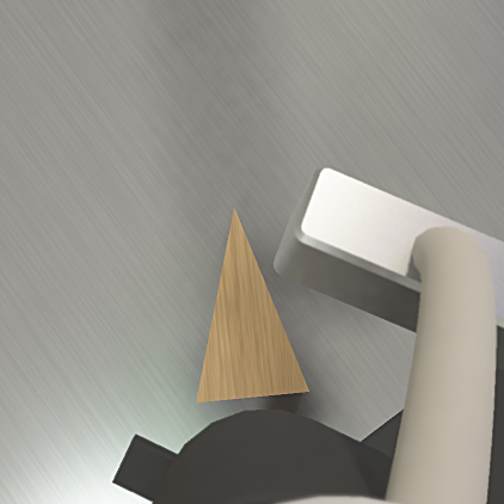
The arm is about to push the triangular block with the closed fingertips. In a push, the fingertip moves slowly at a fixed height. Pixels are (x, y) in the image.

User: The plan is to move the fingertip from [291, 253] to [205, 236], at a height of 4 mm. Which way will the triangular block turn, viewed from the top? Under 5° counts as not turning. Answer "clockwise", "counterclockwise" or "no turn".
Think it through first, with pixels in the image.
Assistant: In the image, it goes mostly left.
The center of mass is at [246, 331].
The push's line passes above the center of mass.
Pushing left, above the center of mass, turns it counterclockwise.
Answer: counterclockwise
